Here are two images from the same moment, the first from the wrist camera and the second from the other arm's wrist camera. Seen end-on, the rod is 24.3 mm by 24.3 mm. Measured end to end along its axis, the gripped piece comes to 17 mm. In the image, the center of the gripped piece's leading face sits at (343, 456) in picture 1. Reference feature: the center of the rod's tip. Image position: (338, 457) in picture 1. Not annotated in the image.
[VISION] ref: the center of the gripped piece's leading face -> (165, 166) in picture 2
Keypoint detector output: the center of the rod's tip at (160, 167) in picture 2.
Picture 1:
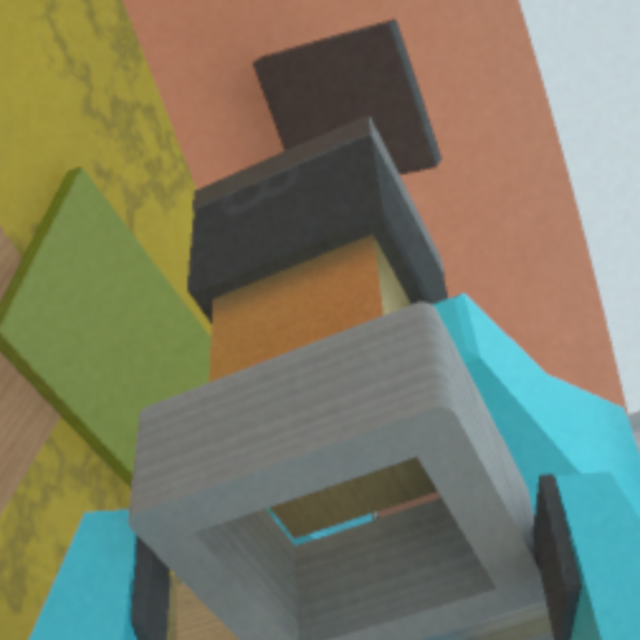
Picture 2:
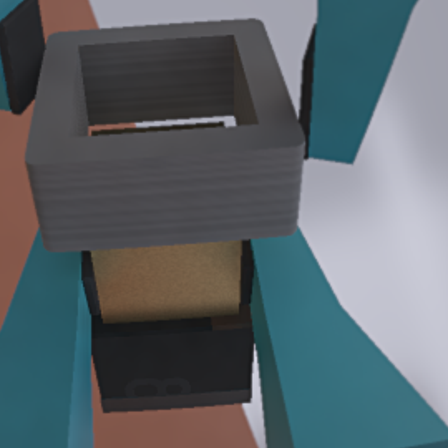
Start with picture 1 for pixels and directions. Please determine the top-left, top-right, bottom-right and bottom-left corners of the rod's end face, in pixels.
(206, 429), (390, 360), (461, 483), (294, 539)
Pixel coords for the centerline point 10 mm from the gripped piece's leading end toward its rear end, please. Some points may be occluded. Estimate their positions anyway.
(348, 517)
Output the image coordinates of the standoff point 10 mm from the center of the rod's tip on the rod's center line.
(342, 518)
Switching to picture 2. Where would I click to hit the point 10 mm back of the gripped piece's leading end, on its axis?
(161, 117)
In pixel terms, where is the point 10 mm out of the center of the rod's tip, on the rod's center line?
(157, 118)
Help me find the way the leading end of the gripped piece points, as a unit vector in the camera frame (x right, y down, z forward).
[0.06, 0.83, 0.56]
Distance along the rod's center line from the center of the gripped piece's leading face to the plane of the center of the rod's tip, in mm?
0.2 mm
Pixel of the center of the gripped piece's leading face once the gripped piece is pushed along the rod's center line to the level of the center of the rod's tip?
(165, 167)
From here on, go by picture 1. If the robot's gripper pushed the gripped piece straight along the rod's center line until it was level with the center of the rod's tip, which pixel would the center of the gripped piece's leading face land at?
(343, 455)
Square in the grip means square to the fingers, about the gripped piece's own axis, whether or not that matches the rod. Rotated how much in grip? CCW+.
+21.3°
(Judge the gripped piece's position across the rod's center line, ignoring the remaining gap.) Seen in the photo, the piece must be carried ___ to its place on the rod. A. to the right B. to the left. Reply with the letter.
B
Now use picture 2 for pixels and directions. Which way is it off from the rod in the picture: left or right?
Right
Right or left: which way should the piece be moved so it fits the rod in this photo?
left
